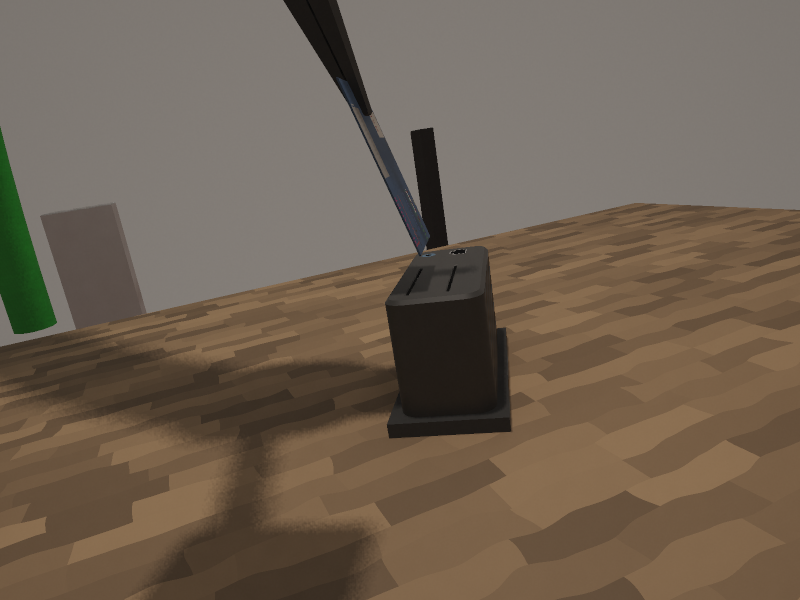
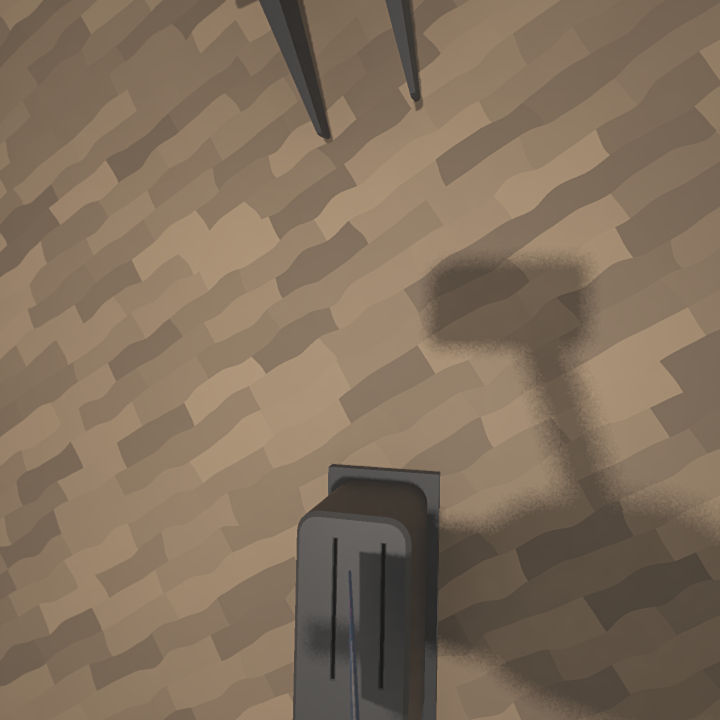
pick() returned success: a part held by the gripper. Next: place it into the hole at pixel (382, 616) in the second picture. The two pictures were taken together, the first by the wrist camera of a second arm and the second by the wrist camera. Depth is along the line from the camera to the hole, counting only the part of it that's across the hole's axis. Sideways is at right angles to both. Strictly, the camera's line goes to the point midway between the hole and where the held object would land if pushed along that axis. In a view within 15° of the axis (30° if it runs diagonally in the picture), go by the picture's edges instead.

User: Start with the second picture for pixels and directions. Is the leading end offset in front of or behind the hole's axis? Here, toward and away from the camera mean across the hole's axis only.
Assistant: Behind
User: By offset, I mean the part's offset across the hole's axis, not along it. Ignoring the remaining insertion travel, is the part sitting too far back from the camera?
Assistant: Yes.
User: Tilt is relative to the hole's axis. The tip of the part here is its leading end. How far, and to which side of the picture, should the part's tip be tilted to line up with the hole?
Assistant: 16° to the right
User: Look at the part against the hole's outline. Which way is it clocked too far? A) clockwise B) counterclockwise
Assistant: B
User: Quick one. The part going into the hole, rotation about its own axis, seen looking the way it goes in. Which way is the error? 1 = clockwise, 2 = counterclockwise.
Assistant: 2
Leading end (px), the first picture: (425, 245)
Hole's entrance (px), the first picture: (414, 280)
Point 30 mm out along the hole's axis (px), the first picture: (405, 222)
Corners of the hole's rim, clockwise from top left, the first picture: (419, 269), (422, 268), (408, 294), (405, 295)
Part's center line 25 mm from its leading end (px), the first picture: (404, 200)
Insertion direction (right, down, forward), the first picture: [0.15, 0.95, 0.27]
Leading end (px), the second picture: (350, 648)
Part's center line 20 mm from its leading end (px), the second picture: (352, 687)
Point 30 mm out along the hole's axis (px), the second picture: (363, 664)
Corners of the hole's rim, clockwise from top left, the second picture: (381, 546), (385, 546), (382, 686), (379, 686)
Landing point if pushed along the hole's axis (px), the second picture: (362, 623)
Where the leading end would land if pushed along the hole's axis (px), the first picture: (429, 277)
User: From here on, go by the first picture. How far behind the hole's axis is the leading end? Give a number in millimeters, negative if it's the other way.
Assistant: 2.5
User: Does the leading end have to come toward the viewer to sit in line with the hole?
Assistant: Yes
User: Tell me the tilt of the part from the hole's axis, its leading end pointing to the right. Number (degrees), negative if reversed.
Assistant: 17
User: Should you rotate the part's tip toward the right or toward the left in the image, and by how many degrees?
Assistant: Toward the left, 17°
